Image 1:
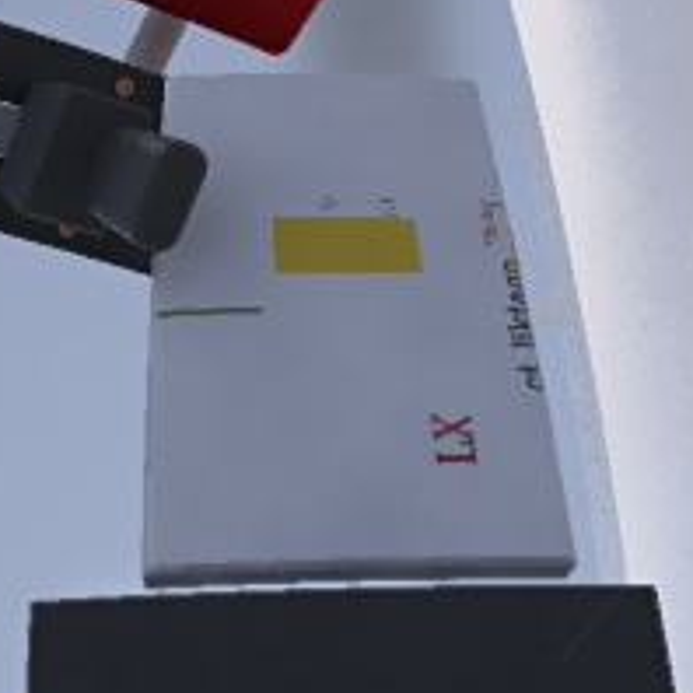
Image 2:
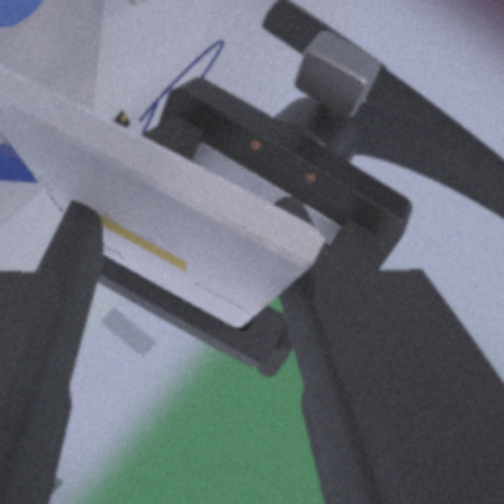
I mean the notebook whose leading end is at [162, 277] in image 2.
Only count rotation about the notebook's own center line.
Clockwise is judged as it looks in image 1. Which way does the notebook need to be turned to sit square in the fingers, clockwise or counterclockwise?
Clockwise

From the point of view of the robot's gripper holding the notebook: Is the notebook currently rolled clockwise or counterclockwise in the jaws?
Clockwise

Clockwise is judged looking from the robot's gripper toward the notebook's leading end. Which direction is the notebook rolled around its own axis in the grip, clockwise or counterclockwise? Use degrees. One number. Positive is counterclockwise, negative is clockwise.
-29.3

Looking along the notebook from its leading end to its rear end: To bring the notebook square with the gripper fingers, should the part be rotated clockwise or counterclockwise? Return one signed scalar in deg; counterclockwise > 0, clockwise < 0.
-29.3
